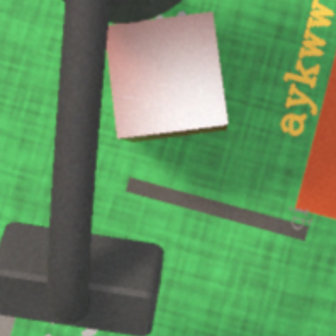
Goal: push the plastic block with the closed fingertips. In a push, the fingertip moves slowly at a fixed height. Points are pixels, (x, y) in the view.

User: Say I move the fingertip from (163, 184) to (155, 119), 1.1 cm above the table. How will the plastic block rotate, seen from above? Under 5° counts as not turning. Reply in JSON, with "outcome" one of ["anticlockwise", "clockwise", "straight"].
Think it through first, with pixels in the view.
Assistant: In the view, it goes mostly up.
The center of mass is at (170, 81). Projected to the push's height, it's at (172, 85).
The push's line passes left of the center of mass.
Pushing up, left of the center of mass, turns it clockwise.
Answer: {"outcome": "clockwise"}
